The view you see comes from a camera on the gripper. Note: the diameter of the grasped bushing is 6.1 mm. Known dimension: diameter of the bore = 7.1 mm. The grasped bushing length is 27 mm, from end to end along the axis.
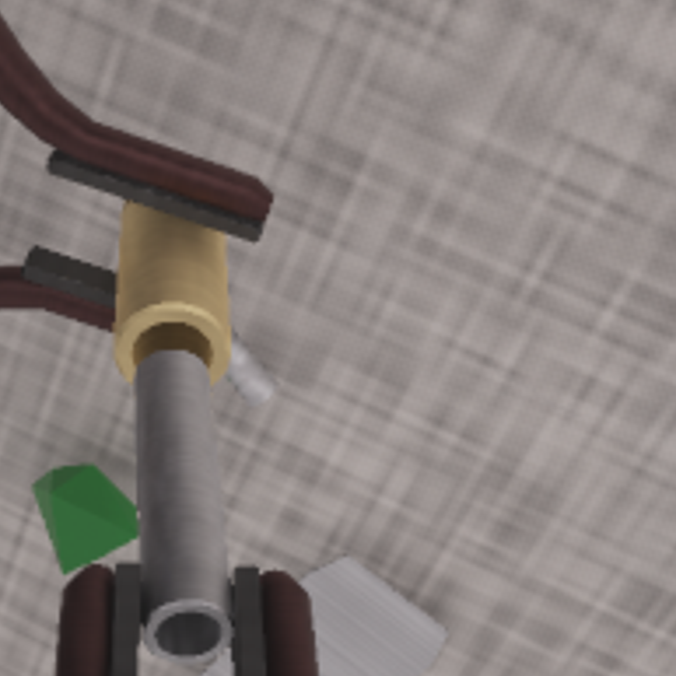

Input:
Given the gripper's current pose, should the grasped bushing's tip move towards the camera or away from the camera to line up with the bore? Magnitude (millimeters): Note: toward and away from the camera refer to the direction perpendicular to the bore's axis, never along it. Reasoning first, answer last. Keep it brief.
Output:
Leading end at x=171, y=379, bore at x=172, y=354
Gap along the axis ≈ 8.3 mm
Pushed straight in, it lands at x=171, y=320
Its miss has a component of 33.6 px towards the camera
Scale that way ≈ 9.43 px/mm
Offset = 33.6 / 9.43 = 3.6 mm
So: 3.6 mm away

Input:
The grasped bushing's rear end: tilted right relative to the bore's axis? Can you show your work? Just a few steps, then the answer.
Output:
Leading end at x=171, y=379
20 mm back along its center line: x=183, y=558
If it were straight, that would be at x=170, y=558
The difference has a component of 12.6 px right
At about 14.61 px/mm, that's 12.6 / 14.61 = 0.9 mm
Its rear end leans asin(0.9 / 20) = 3° that way, so its leading end points left
So: Yes

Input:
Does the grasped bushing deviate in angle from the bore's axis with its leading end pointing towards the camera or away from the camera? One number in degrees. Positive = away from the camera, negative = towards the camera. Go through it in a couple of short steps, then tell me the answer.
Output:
Leading end at x=171, y=379
20 mm back along its center line: x=183, y=558
If it were straight, that would be at x=170, y=558
The difference has a component of 0.7 px away from the camera
At about 10.35 px/mm, that's 0.7 / 10.35 = 0.1 mm
Its rear end leans asin(0.1 / 20) = 0° that way
So: 0
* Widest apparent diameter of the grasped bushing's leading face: 76 px
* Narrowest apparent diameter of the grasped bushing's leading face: 59 px
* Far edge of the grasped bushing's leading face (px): x=171, y=409
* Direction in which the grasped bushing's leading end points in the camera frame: [-0.06, -0.62, 0.78]
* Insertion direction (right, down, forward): [-0.02, -0.62, 0.78]
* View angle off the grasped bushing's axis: 38 degrees
